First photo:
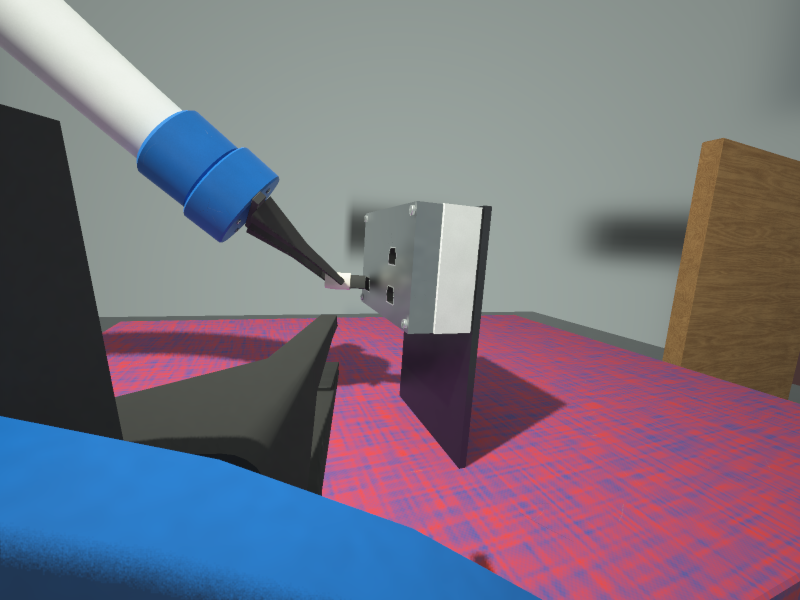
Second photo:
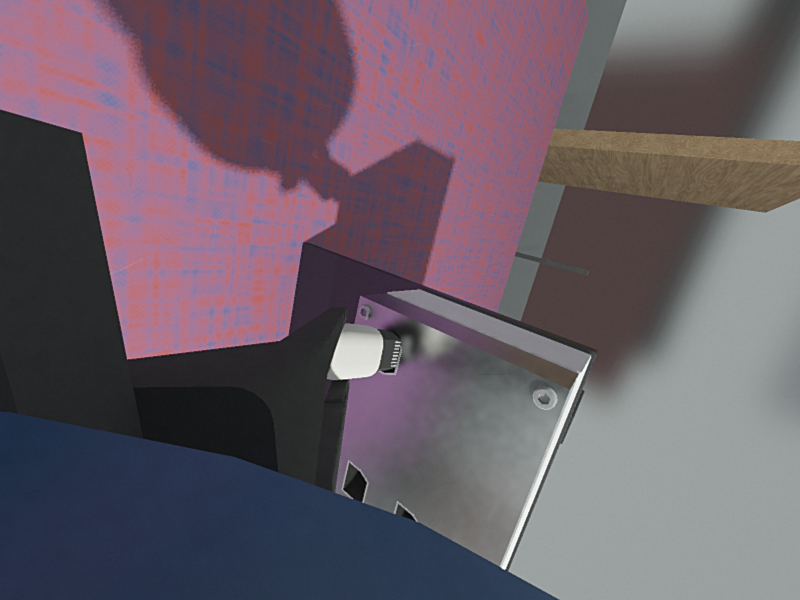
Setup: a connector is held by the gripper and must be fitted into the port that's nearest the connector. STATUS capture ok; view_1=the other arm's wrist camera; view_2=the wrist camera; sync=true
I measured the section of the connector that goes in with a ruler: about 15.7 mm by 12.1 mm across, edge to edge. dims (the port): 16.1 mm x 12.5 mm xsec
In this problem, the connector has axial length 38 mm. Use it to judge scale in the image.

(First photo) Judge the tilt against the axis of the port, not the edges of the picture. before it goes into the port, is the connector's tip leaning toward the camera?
yes
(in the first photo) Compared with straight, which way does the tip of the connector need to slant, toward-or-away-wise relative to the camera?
Away from the camera
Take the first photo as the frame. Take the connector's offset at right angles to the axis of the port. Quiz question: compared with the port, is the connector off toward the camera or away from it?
Away from it
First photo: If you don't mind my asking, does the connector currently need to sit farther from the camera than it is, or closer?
closer
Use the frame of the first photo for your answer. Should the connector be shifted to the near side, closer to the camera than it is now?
Yes
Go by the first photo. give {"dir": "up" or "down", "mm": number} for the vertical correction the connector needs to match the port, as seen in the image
{"dir": "down", "mm": 1.4}
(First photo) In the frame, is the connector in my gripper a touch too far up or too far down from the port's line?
up
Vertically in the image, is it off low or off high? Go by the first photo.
High
